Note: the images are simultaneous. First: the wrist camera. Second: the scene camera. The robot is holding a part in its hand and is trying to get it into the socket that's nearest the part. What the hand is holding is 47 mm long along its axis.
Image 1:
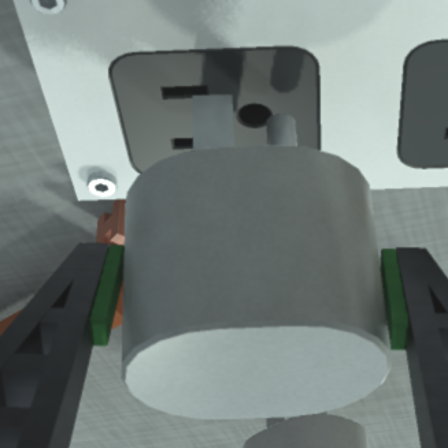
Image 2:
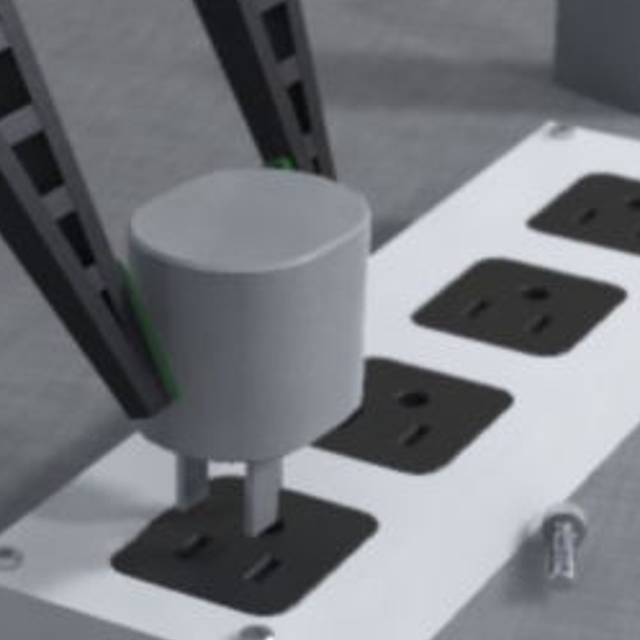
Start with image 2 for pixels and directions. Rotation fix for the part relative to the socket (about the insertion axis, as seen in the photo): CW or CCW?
CCW
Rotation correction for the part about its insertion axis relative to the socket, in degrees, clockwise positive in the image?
-3
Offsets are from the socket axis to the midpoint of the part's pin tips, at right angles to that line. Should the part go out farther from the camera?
No
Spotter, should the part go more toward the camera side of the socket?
Yes
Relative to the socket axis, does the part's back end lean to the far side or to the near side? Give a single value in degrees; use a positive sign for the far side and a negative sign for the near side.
1
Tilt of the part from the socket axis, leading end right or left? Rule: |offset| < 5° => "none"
none
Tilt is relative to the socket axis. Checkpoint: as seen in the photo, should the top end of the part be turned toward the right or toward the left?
left
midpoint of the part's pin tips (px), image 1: (245, 121)
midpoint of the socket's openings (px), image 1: (219, 117)
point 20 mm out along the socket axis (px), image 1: (218, 211)
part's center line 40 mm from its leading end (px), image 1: (255, 332)
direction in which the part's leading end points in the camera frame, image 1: [-0.06, -0.85, 0.52]
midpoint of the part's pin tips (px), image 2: (245, 503)
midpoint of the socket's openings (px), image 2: (246, 542)
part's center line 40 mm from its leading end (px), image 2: (249, 261)
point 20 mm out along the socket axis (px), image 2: (242, 426)
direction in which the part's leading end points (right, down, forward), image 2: [-0.07, 0.83, 0.55]
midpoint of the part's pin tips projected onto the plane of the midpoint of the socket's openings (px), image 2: (246, 524)
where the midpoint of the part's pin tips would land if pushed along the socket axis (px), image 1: (245, 104)
